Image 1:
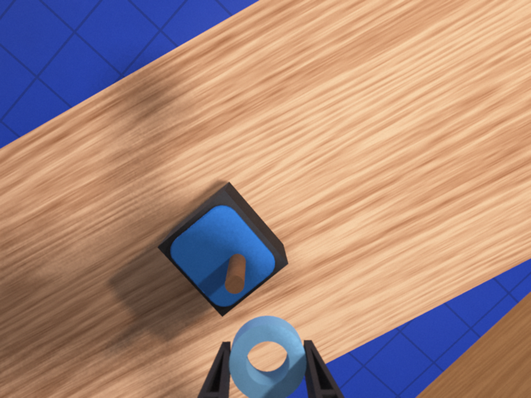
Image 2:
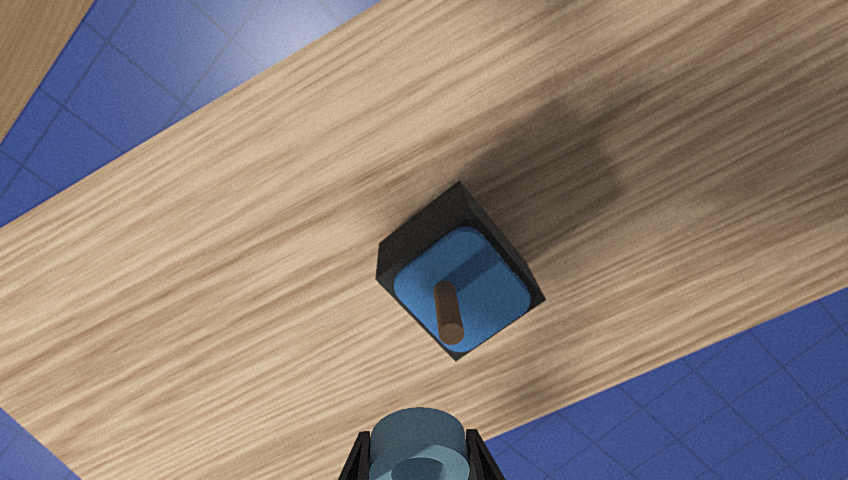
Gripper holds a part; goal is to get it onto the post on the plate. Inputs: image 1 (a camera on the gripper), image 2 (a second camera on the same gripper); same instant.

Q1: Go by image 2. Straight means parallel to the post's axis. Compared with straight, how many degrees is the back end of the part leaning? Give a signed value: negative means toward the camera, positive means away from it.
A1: +11°
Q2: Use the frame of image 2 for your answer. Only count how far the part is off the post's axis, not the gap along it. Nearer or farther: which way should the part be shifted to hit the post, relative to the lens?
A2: Farther
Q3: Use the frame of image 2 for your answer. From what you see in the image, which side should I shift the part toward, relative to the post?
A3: The right
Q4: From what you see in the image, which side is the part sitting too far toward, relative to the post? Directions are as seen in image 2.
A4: The left
